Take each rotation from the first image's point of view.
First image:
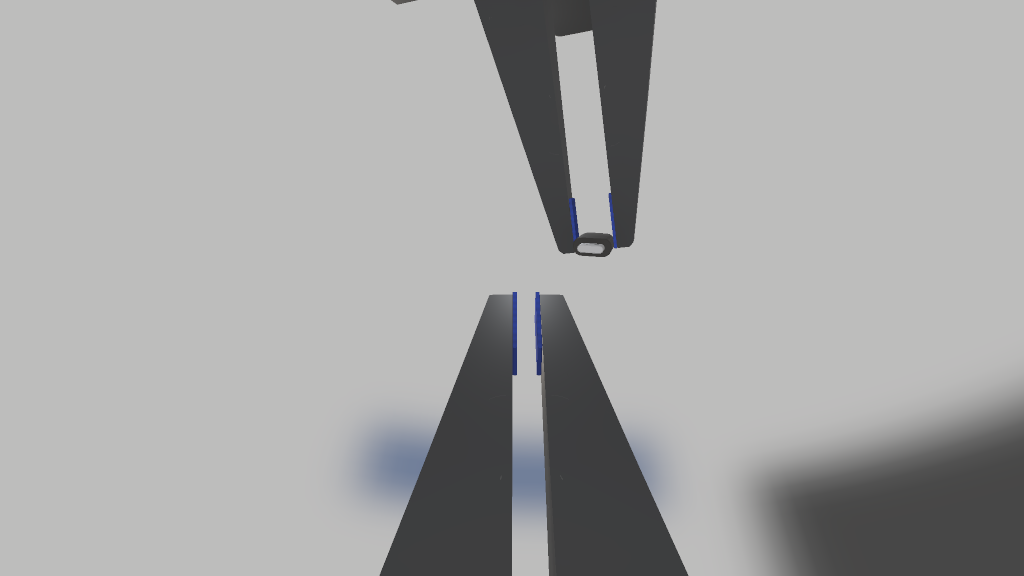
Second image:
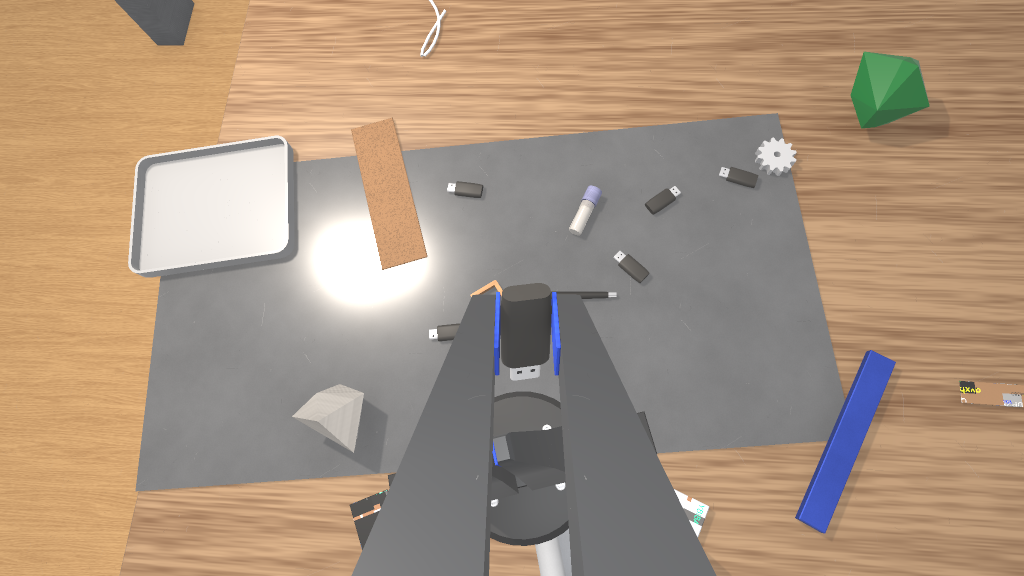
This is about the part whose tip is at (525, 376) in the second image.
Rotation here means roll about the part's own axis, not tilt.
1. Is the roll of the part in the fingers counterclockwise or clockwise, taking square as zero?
clockwise
